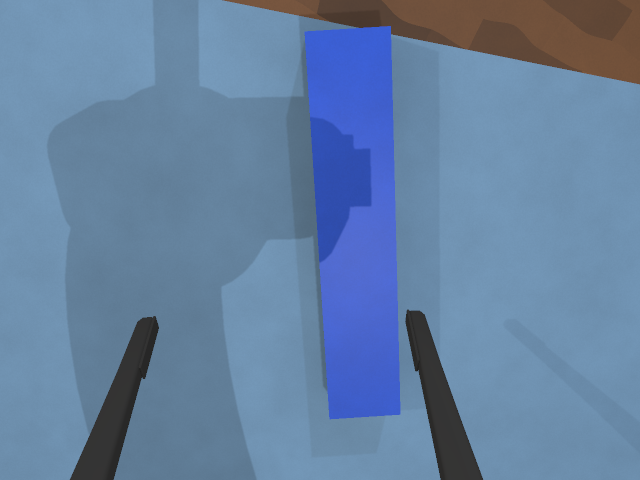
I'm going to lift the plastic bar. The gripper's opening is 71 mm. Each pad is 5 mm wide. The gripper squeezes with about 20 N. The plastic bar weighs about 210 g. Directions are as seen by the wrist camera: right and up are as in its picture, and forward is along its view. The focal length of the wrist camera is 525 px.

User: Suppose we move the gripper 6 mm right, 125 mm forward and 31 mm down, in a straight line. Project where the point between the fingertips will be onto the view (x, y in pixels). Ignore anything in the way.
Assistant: (310, 341)

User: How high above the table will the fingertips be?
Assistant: 36 mm

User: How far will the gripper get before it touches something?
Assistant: All the way
